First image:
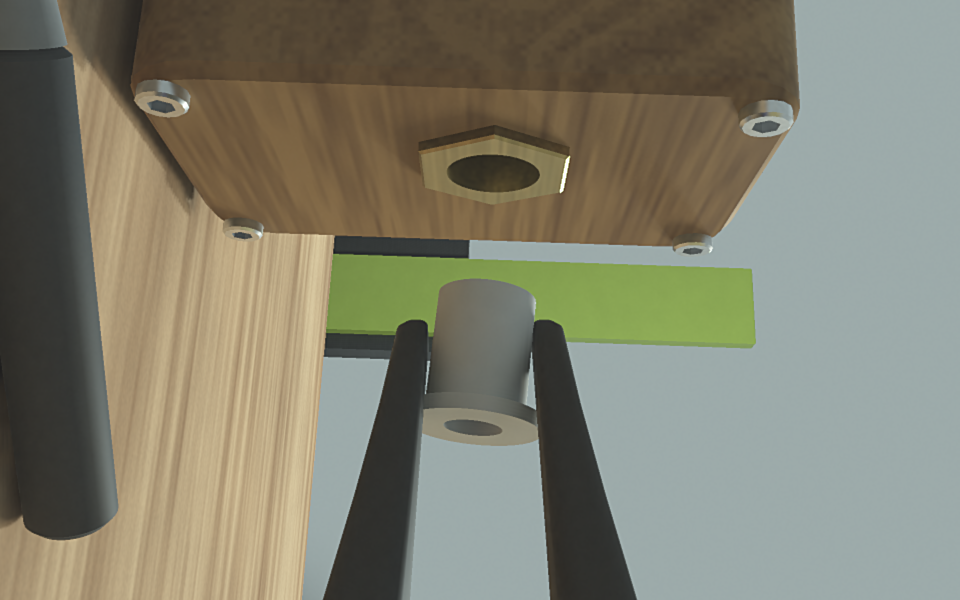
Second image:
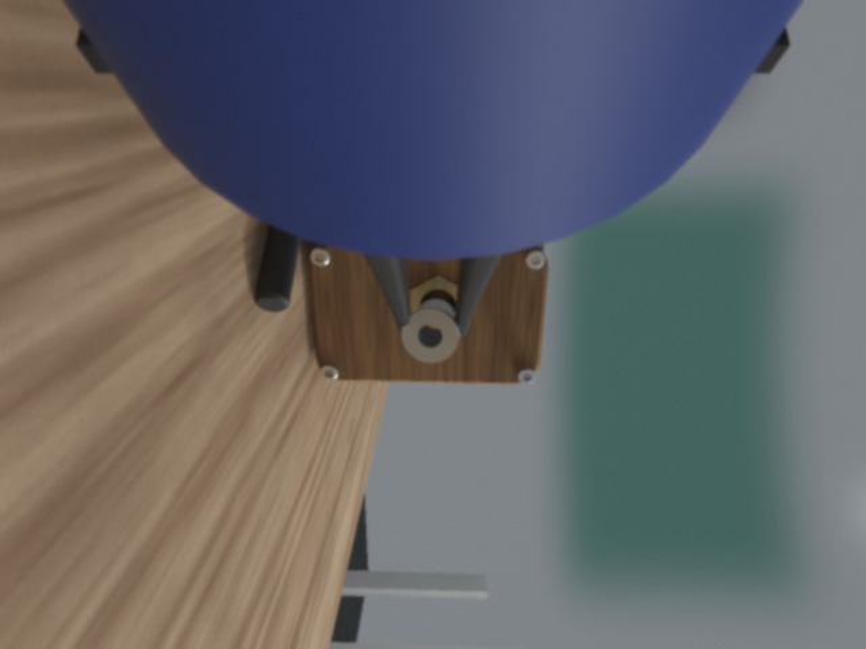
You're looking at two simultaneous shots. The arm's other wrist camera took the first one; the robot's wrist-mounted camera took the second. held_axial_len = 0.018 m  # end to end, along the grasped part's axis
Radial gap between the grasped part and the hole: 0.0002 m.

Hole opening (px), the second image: [438, 306]

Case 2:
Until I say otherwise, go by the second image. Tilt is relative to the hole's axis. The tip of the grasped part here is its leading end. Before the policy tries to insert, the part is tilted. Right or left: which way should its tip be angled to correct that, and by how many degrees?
Left, 4 degrees

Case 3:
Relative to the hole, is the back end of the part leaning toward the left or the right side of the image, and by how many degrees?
Toward the left side, 4 degrees
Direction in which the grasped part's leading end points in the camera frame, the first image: [0.10, -0.92, 0.37]
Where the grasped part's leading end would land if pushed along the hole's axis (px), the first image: [492, 162]

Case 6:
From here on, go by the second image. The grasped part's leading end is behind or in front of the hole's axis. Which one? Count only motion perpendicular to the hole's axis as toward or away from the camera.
In front

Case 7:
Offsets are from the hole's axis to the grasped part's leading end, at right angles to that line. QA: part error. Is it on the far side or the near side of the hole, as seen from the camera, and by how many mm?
Near side, 3.9 mm
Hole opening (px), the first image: [493, 174]
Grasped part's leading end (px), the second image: [435, 317]
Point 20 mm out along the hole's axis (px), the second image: [436, 328]
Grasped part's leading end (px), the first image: [487, 298]
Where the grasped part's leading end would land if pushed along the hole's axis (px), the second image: [437, 296]

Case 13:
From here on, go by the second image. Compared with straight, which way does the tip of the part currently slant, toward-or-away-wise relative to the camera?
Away from the camera

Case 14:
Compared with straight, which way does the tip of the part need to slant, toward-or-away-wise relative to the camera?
Toward the camera
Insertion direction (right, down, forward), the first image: [0.04, -0.96, 0.29]
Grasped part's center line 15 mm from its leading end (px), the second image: [431, 332]
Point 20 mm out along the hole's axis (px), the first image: [488, 307]
